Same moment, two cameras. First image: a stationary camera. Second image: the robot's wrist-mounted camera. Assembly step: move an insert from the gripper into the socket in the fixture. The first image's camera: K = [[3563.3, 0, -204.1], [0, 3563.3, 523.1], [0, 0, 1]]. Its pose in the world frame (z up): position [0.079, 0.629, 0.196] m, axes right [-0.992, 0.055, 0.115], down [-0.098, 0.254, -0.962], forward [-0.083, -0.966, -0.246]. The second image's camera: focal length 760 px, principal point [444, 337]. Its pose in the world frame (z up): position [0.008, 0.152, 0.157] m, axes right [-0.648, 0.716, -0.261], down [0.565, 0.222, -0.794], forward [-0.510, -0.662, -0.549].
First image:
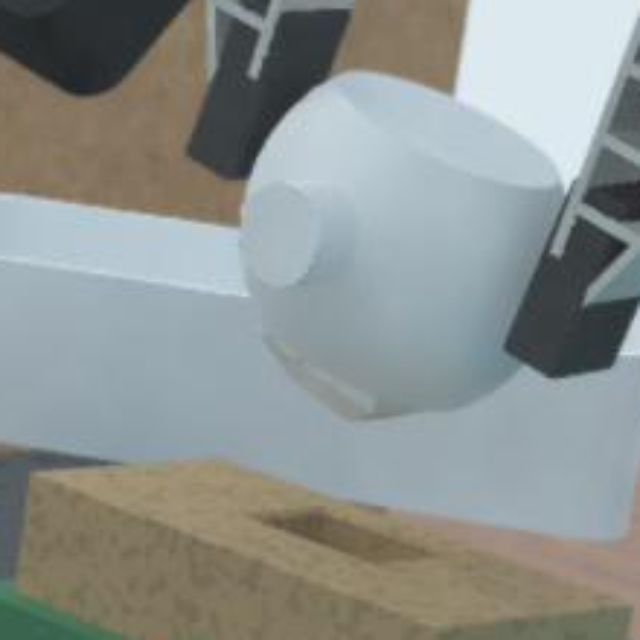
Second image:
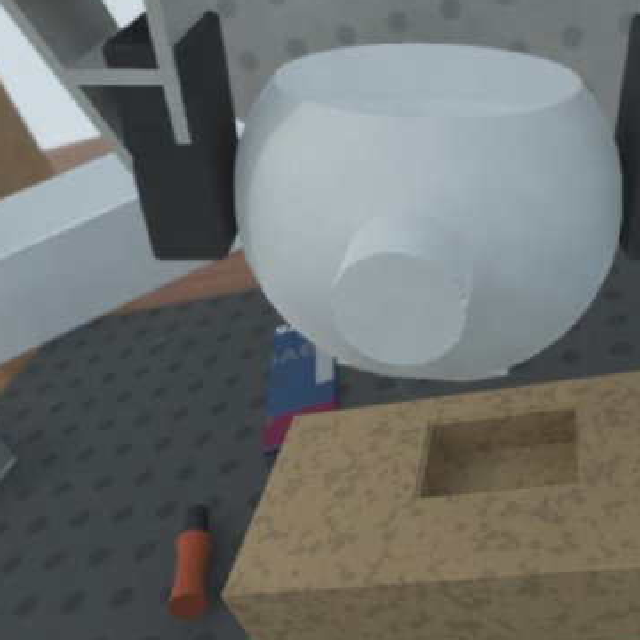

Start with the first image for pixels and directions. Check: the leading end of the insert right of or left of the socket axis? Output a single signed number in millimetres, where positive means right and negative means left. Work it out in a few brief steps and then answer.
Lower end at [338, 399], socket at [348, 534]
Gap along the axis ≈ 20.6 mm
Pushed straight in, it lands at [319, 520]
Its miss has a component of 31.3 px left
Scale that way ≈ 6.13 px/mm
Offset = 31.3 / 6.13 = 5.1 mm
Answer: -5.1
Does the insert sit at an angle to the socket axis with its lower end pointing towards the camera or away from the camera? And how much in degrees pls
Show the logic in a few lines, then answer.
If it were straight, the insert would be seen about 79° from end-on
It's seen about 69° from end-on
Its top leans 79 - 69 = 10° towards the camera, so its lower end points away from the camera
Answer: 10° away
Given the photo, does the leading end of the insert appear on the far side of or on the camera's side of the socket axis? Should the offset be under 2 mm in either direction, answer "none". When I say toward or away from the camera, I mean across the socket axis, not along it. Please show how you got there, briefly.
The first image: lower end at [338, 399], socket at [348, 534]
The second image: lower end at [428, 362], socket at [499, 448]
Let g be the gap along the axis, d the offset away from the first image's camera, and s the offset to the right in the first image
s ≈ -5.1 mm
In the first image it looks 21.5 mm out along the axis: 0.97 g + 0.23 d = 21.5
In the second image it looks -7.4 mm across the axis (right is positive): -0.43 d + 0.9 s = -7.4
Solving: g = 20.6 mm, d = 6.5 mm
Answer: Far side
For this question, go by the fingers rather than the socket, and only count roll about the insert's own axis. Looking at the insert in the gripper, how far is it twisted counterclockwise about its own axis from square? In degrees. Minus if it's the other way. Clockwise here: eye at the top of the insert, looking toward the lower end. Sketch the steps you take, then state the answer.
Across its lower end, its midline runs from [310, 379] to [366, 420]
Square in the fingers, that would run from [307, 380] to [369, 419]
So it's rolled about 7° clockwise
Answer: -7
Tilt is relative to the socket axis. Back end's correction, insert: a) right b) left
b
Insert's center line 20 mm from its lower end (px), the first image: [381, 292]
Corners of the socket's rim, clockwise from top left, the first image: [245, 515], [325, 507], [453, 553], [373, 562]
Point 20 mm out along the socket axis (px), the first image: [367, 415]
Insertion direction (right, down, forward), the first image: [-0.12, 0.96, 0.25]
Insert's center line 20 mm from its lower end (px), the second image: [427, 263]
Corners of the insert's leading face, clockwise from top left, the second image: [393, 344], [468, 349], [464, 381], [385, 376]
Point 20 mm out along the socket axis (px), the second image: [473, 364]
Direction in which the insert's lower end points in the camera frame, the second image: [-0.01, 0.81, 0.59]
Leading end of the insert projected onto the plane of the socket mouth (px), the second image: [457, 447]
